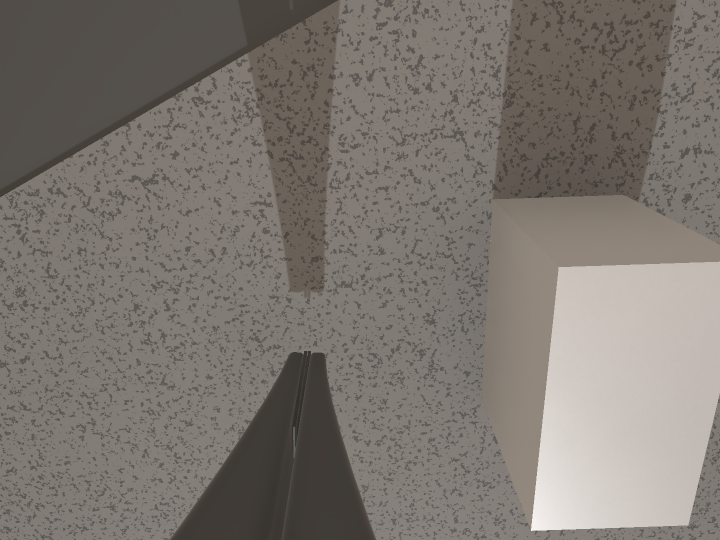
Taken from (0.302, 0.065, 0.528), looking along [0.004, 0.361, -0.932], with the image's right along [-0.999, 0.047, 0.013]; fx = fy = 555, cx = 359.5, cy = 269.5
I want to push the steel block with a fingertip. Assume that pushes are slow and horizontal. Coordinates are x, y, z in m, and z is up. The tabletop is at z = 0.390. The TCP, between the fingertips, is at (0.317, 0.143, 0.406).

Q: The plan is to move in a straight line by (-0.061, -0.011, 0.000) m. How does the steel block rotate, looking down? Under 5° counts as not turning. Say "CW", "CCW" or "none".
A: none

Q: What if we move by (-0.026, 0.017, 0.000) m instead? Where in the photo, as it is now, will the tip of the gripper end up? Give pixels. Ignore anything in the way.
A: (409, 431)

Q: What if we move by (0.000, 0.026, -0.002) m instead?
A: (315, 458)
